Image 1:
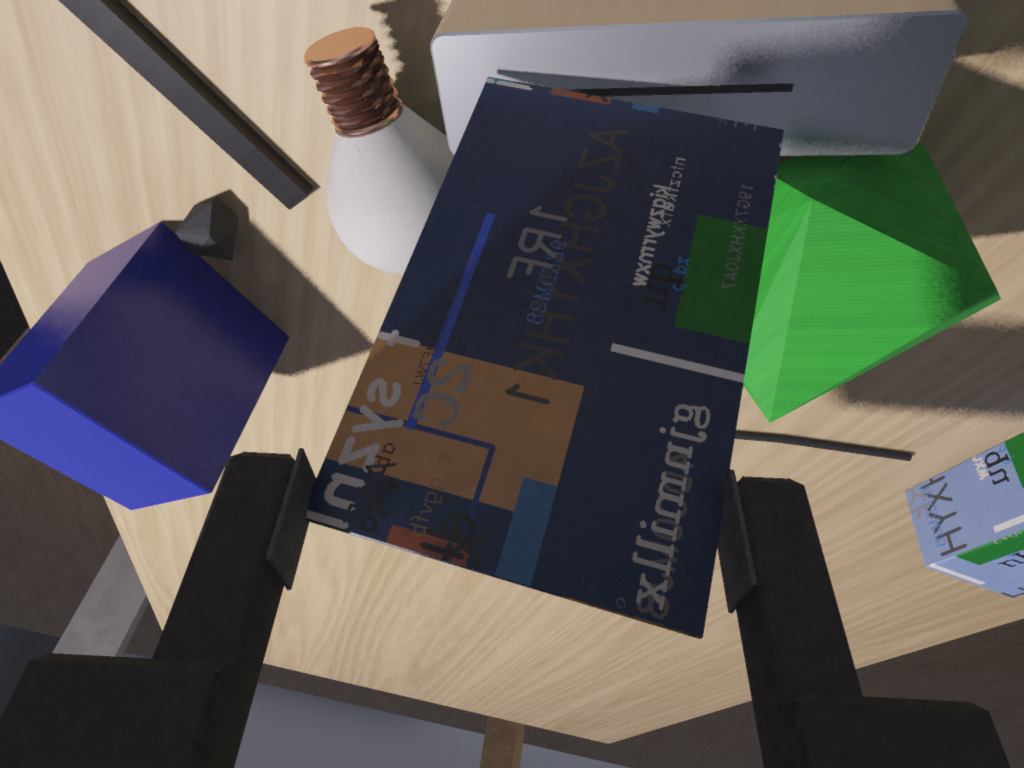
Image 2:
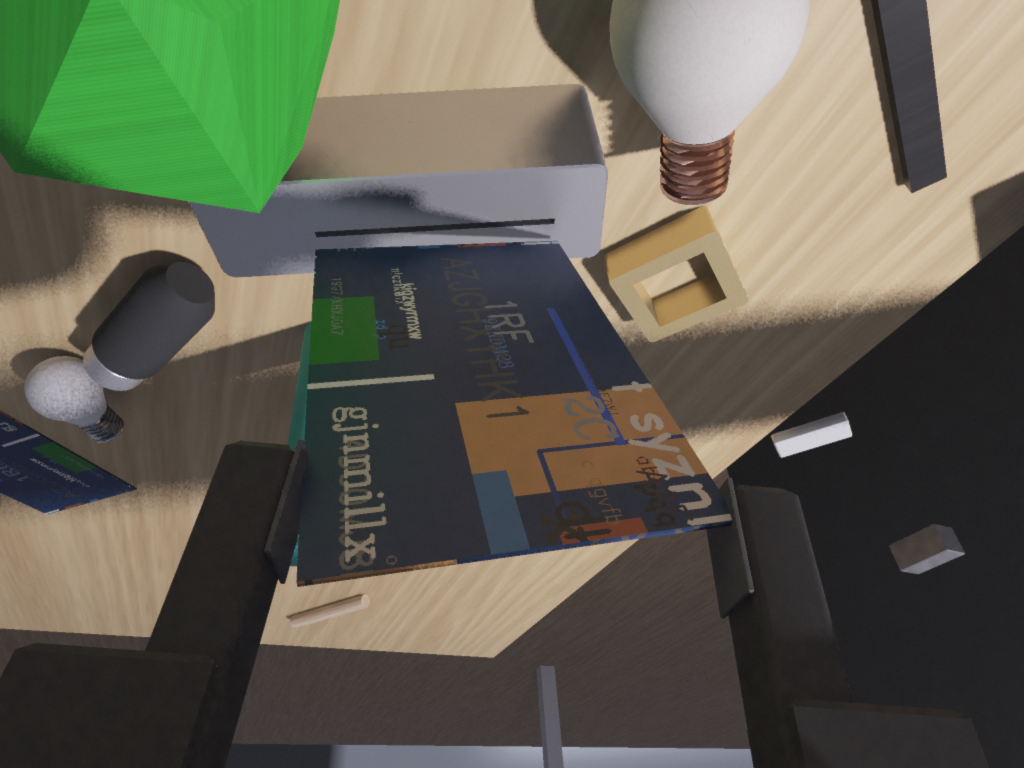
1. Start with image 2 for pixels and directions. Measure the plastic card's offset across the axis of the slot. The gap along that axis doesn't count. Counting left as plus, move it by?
1.3 mm
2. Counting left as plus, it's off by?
-1.3 mm
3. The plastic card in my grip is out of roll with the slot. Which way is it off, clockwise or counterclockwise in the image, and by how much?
Clockwise, by 7°.
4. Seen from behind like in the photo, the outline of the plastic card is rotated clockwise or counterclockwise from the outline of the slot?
clockwise
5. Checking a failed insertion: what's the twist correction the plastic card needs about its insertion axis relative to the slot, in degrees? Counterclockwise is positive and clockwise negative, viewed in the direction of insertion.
7°
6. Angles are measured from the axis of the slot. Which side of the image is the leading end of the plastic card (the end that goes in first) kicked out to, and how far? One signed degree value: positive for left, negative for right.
8°
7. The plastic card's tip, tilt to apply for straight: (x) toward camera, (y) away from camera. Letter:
x
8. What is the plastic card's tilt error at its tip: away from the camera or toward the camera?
The tip is off by 15° away from the camera.
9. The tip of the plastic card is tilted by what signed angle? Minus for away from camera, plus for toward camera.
-15°
